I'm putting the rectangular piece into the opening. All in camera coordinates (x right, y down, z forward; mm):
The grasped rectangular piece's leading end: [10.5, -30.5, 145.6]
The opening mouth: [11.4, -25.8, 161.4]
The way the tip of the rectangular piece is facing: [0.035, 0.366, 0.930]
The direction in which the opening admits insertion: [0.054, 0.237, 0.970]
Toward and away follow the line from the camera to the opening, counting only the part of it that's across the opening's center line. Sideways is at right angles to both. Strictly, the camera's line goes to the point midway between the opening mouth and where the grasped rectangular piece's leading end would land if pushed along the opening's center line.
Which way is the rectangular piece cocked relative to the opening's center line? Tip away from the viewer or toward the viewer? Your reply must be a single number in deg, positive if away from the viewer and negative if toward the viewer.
-8
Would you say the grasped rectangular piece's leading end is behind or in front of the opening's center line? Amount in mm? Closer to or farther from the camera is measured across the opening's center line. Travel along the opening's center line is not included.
Behind, 1 mm
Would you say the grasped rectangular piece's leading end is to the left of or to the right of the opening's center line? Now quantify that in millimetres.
0 mm
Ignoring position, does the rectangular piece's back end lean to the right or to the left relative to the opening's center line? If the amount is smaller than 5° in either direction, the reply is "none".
none
